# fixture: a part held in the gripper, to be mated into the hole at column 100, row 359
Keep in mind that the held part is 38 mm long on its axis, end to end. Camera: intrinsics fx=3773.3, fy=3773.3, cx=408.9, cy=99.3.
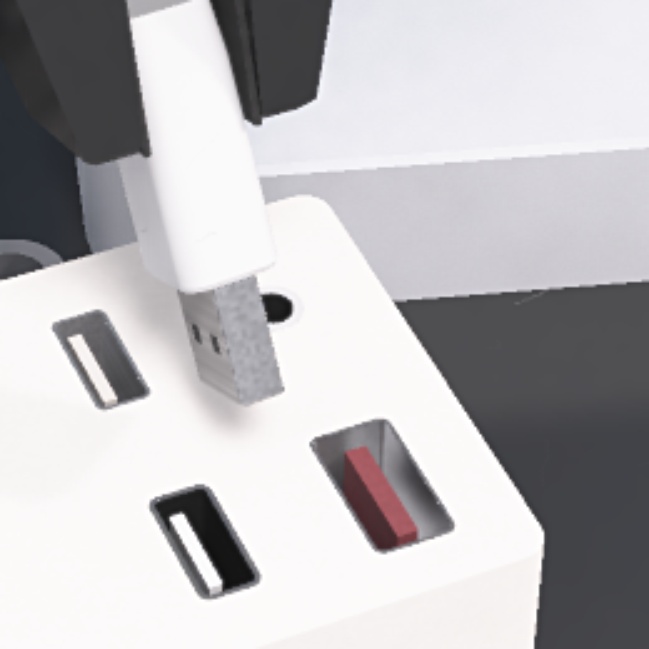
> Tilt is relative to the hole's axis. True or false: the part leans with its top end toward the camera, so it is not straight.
False
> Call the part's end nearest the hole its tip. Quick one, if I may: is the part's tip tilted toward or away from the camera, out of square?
Toward
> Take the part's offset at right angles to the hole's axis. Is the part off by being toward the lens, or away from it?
Toward the lens, 13.1 mm.
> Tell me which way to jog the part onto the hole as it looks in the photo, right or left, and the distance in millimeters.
Left, 13.6 millimeters
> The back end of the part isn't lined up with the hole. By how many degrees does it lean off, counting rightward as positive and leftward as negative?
-13.7°
